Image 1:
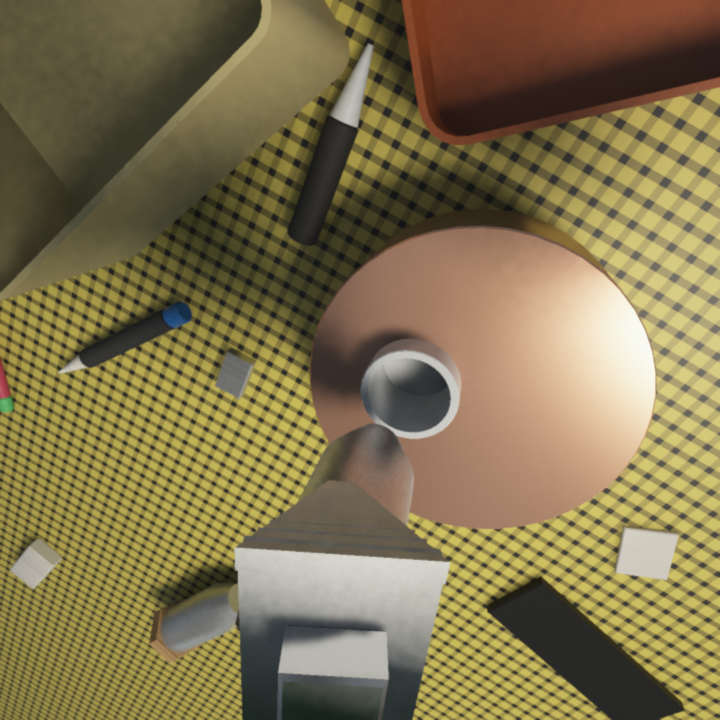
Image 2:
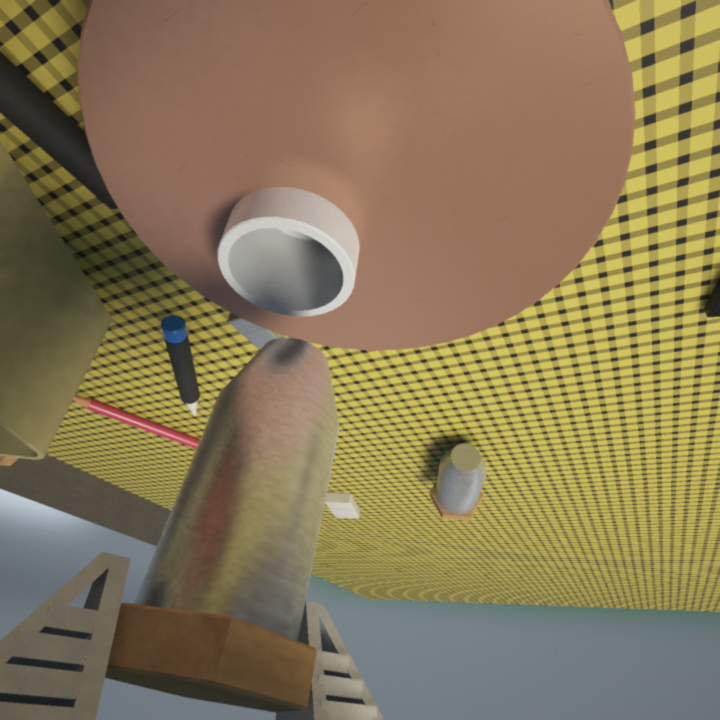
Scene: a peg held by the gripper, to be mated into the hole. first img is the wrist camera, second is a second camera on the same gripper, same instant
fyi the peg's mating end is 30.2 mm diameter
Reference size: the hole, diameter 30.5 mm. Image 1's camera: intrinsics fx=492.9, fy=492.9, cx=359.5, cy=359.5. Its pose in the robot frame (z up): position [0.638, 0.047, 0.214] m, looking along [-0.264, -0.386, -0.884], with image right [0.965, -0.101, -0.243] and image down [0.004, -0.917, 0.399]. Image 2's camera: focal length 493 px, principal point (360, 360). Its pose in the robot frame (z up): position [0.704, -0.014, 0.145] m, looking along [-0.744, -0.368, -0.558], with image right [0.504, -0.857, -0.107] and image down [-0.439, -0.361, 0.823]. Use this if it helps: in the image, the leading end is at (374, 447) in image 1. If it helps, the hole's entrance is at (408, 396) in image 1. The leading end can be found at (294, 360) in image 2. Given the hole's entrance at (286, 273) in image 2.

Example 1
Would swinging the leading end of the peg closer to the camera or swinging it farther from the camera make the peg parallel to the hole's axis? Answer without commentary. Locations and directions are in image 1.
closer

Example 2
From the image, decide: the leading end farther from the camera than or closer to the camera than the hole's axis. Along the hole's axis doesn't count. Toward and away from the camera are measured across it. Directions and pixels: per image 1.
farther

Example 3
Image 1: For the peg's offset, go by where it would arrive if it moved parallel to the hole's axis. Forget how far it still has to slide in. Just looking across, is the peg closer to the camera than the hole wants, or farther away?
farther away

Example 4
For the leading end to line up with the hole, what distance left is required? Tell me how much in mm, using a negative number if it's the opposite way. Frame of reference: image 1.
-5.1

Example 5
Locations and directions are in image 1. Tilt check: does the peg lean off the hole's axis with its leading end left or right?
left

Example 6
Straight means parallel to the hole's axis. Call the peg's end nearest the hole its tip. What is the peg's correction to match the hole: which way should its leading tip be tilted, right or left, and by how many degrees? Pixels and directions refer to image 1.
Right, 2 degrees
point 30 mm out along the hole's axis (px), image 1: (393, 441)
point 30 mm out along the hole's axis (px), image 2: (261, 368)
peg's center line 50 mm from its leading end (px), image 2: (238, 550)
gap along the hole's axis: 18.3 mm
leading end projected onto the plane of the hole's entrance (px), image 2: (306, 308)
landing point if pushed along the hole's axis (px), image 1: (385, 420)

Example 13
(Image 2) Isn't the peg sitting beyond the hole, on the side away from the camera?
Yes

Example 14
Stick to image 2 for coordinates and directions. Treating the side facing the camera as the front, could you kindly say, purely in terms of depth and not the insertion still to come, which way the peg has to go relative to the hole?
Toward the front

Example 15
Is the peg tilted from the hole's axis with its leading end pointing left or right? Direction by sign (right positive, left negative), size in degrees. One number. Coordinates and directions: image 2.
3

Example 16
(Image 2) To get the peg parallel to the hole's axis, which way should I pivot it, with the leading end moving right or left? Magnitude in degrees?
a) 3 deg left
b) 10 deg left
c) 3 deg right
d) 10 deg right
a
